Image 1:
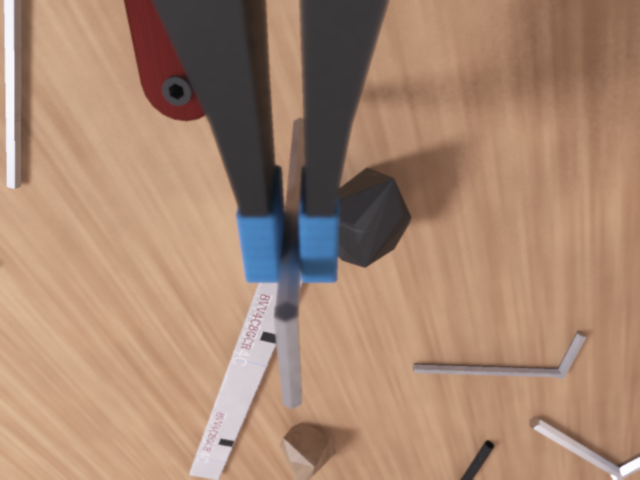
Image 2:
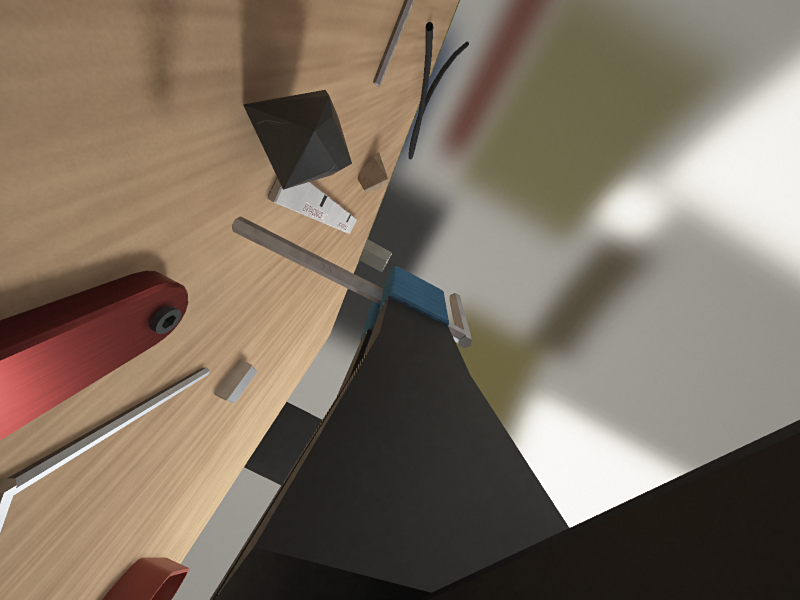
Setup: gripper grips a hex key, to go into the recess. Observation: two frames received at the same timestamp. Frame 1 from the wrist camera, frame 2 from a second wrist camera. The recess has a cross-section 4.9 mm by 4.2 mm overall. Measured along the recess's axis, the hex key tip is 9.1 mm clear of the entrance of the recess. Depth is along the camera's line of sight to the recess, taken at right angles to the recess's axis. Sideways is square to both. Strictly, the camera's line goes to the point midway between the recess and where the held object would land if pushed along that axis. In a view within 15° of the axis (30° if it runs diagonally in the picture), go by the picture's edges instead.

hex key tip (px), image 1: (300, 124)
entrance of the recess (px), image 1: (176, 91)
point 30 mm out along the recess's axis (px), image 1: (148, 124)
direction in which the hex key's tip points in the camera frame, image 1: [0.00, -0.65, 0.76]
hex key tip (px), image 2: (235, 223)
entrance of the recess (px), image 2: (169, 321)
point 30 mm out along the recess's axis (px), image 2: (260, 368)
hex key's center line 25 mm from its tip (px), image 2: (324, 268)
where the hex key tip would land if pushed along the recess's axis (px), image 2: (203, 206)
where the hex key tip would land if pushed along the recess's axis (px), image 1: (300, 114)

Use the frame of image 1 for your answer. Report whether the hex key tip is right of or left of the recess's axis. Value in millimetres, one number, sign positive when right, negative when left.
+35.9

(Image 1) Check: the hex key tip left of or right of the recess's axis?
right

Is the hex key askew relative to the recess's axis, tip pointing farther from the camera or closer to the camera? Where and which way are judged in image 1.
closer

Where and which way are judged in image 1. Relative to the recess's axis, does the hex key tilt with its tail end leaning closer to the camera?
no

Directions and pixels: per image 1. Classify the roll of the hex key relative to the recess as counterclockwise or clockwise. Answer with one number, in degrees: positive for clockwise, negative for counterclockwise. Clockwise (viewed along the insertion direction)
0.0

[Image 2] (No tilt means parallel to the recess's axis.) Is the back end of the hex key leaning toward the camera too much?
No

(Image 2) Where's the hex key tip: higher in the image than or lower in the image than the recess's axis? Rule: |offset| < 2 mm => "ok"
higher

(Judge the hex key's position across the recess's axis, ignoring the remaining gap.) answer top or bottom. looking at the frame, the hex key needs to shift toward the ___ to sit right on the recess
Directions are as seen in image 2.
bottom
